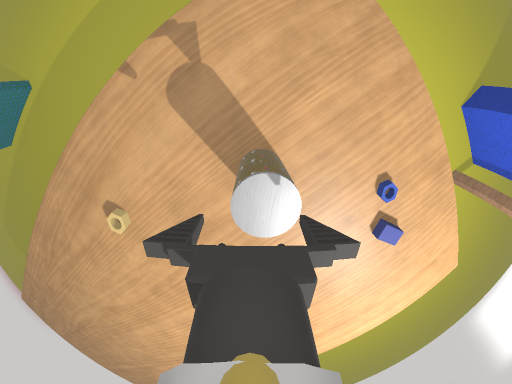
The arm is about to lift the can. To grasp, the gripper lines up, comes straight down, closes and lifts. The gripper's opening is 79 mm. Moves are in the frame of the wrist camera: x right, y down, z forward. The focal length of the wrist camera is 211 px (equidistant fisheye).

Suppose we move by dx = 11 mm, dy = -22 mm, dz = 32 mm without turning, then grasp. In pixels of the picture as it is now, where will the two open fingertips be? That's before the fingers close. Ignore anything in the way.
(222, 191) and (303, 192)

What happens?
It's held firmly, and lifts cleanly.

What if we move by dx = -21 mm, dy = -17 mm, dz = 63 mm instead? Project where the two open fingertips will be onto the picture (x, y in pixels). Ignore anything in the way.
(199, 195) and (269, 196)

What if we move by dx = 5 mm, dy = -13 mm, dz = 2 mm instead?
(209, 201) and (305, 202)

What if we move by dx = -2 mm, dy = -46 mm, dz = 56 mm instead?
(214, 169) and (287, 169)

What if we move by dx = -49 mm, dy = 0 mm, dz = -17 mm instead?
(142, 218) and (238, 222)
